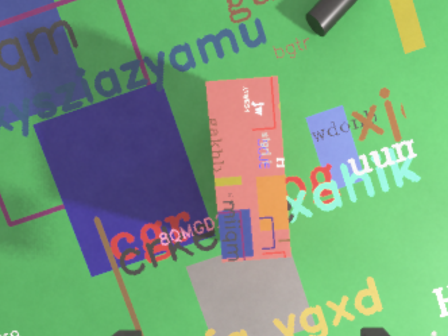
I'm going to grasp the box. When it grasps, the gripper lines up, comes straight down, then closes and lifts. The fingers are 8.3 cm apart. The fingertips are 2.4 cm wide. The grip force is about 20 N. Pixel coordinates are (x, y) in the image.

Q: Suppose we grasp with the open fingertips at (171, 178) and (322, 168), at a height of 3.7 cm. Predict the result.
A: It's held firmly, and lifts cleanly.
